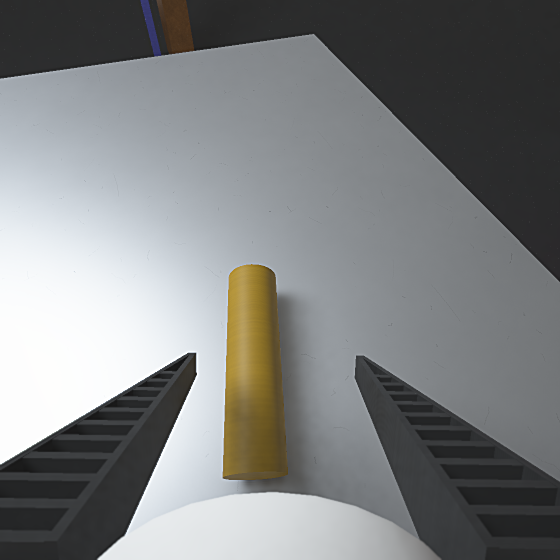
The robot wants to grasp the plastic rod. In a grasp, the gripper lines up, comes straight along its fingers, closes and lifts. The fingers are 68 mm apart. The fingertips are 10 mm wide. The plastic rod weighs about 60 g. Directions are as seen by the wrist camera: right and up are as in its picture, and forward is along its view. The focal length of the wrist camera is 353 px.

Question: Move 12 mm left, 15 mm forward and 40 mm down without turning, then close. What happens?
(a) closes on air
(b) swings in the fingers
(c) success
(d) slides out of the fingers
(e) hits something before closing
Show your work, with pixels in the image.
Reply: Open fingertips: (178, 441) and (322, 443)
Their height above the table: 9 mm
Way in: clear.
The fingers overlap it by 24 mm from their tips.
Width at the pads: 28 mm
Once gripped, the pads press on it head-on.
Weight: about 60 g
Center of mass: (253, 361)
The pads can hold that.
Answer: c

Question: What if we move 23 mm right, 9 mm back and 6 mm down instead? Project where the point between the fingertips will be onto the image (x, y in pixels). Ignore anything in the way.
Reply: (333, 385)

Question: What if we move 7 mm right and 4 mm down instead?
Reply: (291, 373)
